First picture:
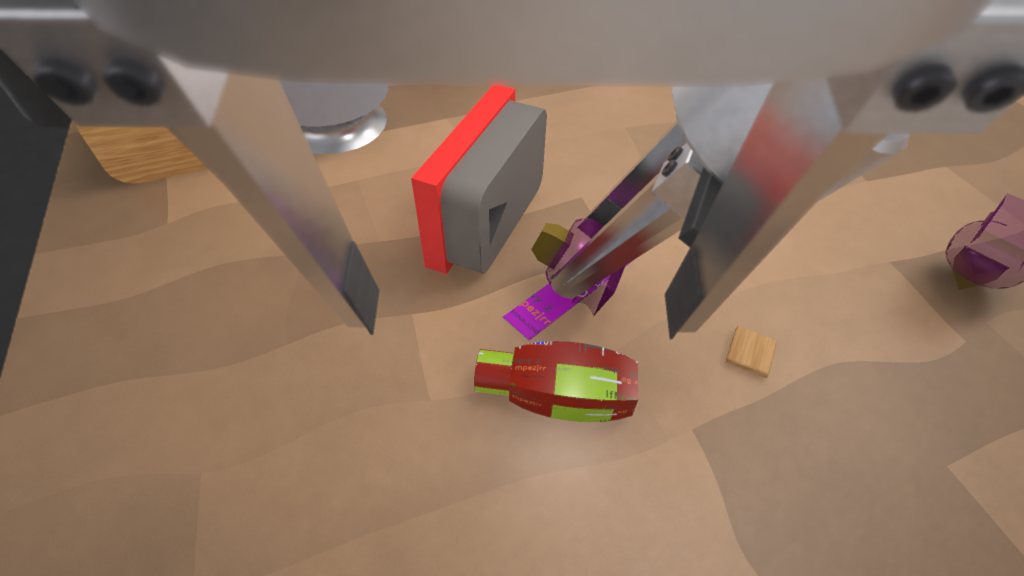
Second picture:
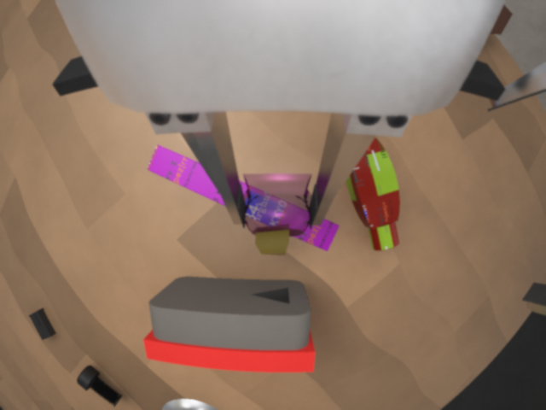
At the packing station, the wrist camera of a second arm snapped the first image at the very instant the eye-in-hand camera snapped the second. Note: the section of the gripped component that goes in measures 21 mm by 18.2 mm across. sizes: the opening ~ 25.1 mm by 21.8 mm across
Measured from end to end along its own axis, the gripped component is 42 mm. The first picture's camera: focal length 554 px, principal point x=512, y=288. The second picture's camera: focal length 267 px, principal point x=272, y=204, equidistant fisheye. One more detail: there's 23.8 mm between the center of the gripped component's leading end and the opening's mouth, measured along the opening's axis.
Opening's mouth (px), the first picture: x=495, y=219
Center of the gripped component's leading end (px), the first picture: x=539, y=234
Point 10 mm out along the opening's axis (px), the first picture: x=514, y=225
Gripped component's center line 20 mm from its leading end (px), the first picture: x=575, y=254
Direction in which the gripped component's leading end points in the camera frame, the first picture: [-0.87, -0.50, -0.01]
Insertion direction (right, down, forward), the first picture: [-0.92, -0.31, 0.25]
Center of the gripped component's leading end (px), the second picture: x=277, y=254
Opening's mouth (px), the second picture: x=275, y=294
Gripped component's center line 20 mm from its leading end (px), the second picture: x=277, y=218
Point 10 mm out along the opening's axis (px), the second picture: x=276, y=278
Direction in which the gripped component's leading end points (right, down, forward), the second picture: [-0.01, 0.96, -0.28]
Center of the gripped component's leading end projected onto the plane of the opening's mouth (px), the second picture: x=276, y=294
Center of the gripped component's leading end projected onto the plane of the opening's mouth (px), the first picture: x=495, y=220

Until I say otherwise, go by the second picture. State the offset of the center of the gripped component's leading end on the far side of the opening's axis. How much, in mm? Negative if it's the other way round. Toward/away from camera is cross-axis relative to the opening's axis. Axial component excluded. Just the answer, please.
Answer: 0.2

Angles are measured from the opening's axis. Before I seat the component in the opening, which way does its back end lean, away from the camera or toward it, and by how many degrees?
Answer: Away from the camera, by 19 degrees.

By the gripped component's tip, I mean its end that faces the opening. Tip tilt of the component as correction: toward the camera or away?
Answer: As correction, the tip should be tilted 19° away from the camera.

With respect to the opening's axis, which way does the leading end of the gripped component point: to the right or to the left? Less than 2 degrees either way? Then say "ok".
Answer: ok

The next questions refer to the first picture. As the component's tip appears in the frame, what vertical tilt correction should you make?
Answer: Tip tilted down

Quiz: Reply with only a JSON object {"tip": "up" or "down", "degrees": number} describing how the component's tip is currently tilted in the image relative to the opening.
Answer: {"tip": "up", "degrees": 13}

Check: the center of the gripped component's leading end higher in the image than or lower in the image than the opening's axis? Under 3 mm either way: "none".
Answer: none
